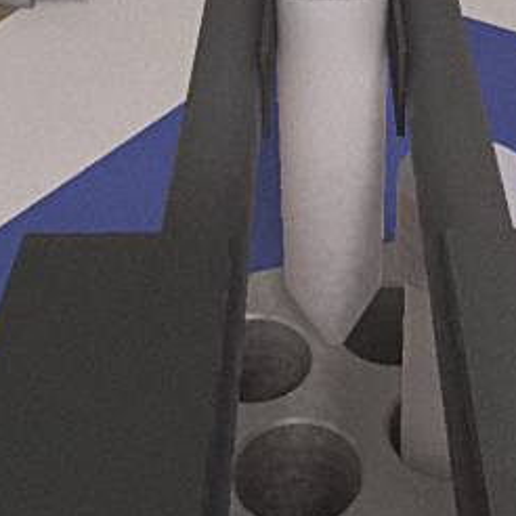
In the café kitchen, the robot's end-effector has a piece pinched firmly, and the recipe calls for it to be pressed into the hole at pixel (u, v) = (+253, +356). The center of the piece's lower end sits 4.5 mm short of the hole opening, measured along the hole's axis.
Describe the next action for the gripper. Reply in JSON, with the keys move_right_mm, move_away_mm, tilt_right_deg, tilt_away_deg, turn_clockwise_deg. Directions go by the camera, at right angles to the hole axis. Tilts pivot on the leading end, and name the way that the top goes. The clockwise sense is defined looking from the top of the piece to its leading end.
{"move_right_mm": -13.5, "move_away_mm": 0.8, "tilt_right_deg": 0, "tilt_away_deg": 4, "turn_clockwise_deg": 0}
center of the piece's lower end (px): (333, 336)
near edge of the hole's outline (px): (252, 400)
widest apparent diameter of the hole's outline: 117 px
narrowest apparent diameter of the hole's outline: 83 px
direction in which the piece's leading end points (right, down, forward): [0.00, 0.85, 0.53]
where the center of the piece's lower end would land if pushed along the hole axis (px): (334, 356)
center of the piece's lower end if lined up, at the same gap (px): (252, 336)
